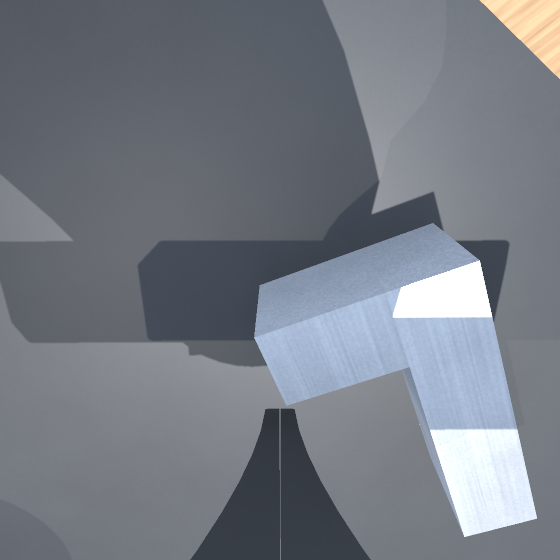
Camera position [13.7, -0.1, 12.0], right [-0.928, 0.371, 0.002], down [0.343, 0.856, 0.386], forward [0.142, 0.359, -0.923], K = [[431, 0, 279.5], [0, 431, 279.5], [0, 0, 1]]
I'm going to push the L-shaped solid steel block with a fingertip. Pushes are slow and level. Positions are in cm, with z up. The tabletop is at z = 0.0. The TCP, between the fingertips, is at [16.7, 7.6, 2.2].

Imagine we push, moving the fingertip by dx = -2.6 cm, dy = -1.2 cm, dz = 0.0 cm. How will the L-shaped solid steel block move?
It slides, and turns clockwise by about 10° (seen from above).

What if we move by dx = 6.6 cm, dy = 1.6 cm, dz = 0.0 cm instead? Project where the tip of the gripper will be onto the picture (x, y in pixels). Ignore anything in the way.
[107, 515]

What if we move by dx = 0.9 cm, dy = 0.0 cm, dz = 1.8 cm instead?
[247, 474]

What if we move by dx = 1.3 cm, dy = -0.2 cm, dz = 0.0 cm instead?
[235, 424]
